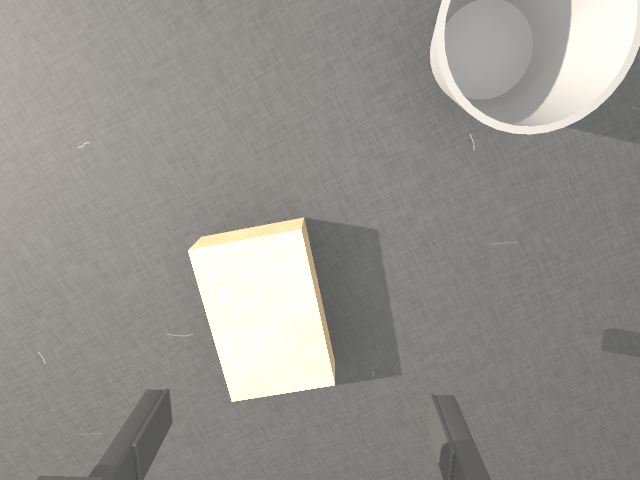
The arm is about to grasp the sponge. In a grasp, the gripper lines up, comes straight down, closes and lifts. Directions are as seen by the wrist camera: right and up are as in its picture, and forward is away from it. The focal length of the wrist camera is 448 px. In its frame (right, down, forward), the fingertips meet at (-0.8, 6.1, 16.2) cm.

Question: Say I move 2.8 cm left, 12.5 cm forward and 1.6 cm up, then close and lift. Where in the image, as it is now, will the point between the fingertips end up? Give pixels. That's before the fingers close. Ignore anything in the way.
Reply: (265, 309)

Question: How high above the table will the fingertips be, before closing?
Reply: 1.9 cm

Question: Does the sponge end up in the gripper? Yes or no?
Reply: Yes

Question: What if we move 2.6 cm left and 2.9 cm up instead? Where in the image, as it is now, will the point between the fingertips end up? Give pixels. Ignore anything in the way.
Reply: (225, 326)
